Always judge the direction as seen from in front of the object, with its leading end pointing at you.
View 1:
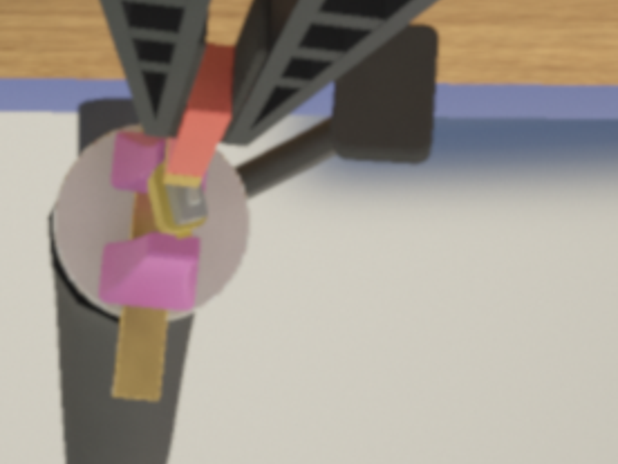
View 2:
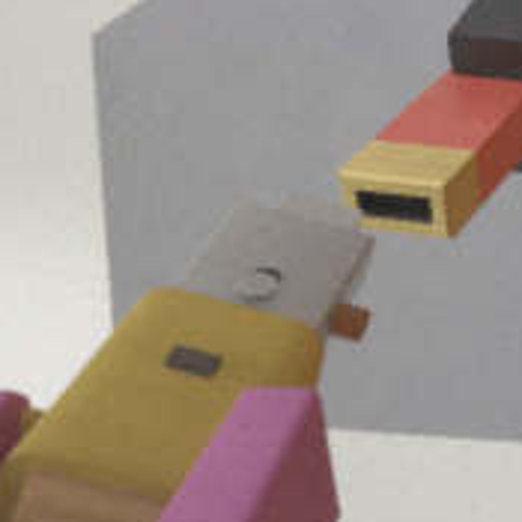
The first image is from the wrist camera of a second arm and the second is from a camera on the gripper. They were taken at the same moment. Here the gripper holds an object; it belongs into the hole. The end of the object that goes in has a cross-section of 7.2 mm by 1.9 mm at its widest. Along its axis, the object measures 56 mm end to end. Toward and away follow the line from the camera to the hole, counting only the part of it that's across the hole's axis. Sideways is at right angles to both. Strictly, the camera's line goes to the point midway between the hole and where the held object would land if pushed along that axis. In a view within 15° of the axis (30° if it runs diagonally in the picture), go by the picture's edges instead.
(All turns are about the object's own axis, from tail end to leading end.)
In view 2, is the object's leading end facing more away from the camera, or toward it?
Away

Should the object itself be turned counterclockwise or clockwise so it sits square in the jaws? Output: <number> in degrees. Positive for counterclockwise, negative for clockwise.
-19

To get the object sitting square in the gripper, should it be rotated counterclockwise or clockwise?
Clockwise
